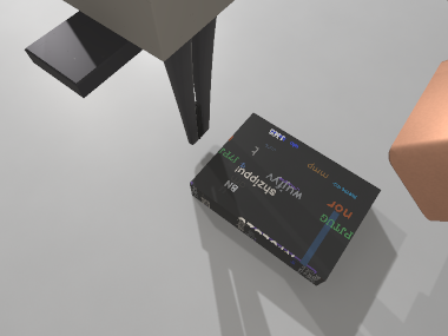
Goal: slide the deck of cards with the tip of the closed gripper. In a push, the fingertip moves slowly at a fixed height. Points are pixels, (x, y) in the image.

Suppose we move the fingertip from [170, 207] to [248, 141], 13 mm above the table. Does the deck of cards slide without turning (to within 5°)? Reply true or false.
false
